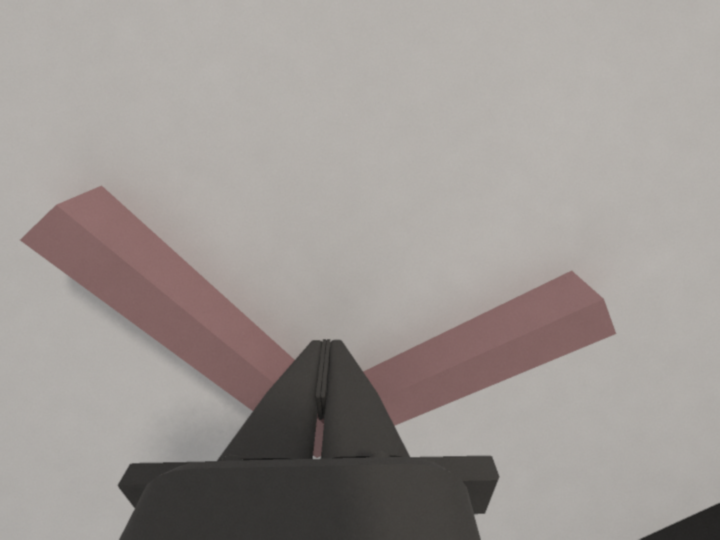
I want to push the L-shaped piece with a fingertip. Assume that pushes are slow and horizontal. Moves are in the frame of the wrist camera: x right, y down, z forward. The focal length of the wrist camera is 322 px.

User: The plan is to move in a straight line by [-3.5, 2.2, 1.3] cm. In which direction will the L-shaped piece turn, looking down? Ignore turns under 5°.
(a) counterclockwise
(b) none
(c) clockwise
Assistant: b

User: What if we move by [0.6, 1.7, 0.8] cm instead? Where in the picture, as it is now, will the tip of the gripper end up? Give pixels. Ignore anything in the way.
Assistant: [343, 384]
